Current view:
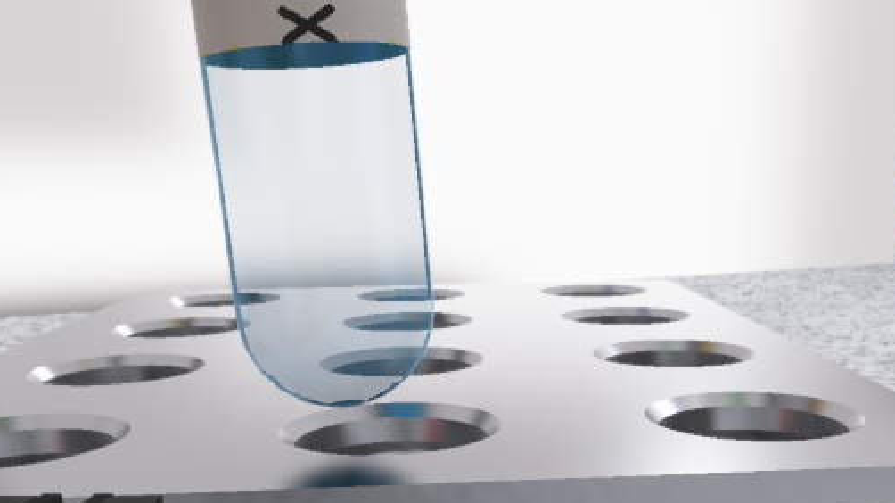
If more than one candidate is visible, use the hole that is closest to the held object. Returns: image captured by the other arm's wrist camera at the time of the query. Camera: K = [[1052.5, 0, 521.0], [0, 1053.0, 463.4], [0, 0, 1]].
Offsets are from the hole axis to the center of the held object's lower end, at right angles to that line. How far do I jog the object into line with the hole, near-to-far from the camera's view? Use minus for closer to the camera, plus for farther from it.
+4.3 mm

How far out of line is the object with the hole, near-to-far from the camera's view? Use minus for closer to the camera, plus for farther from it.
-4.3 mm

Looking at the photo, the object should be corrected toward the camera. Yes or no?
No

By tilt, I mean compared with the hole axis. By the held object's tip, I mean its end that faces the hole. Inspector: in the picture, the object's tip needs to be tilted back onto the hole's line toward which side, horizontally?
Left

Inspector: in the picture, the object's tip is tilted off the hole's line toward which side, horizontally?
Right

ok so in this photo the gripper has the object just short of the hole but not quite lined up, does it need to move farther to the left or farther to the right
farther to the right

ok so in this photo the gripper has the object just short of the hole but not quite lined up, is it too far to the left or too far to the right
too far to the left

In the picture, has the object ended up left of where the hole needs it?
Yes
